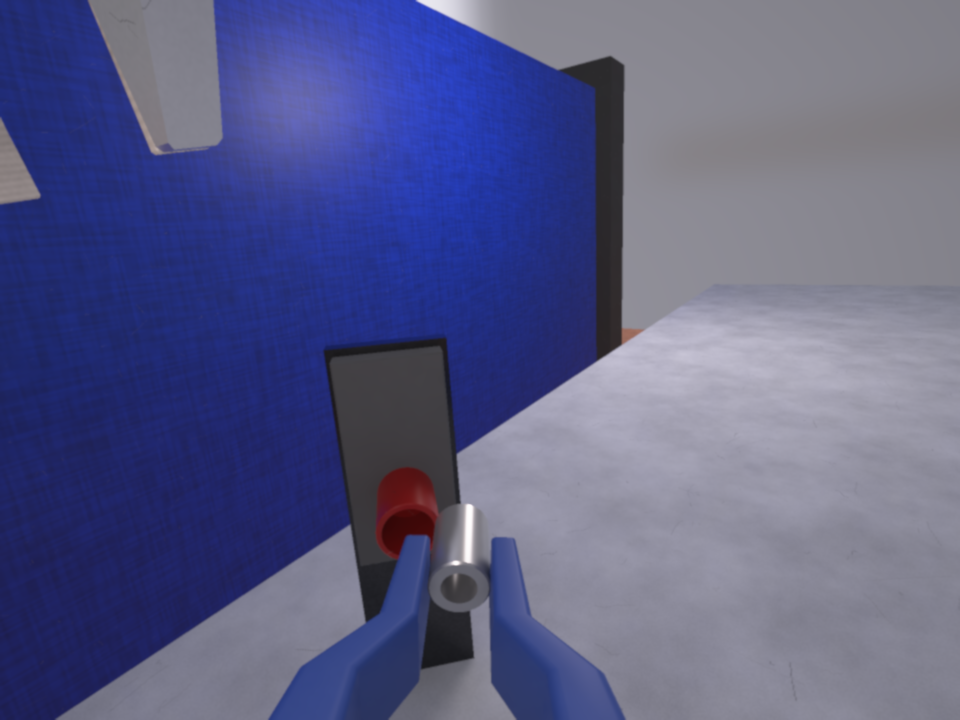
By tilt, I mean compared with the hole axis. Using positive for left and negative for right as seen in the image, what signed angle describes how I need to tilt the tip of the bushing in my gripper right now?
11°
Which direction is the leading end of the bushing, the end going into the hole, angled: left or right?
right
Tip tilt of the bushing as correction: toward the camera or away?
As correction, the tip should be tilted 3° away from the camera.
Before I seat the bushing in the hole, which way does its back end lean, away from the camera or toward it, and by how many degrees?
Away from the camera, by 3 degrees.
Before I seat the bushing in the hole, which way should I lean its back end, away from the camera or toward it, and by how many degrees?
Toward the camera, by 3 degrees.
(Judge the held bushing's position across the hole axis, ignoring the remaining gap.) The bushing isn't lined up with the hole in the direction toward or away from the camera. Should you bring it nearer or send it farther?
Farther
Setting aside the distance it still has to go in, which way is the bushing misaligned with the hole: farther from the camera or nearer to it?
Nearer
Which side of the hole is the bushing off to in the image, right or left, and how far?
Right, 18 mm
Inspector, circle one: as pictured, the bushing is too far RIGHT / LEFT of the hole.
Right
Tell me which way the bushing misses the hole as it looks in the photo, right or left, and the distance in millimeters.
Right, 18 millimeters
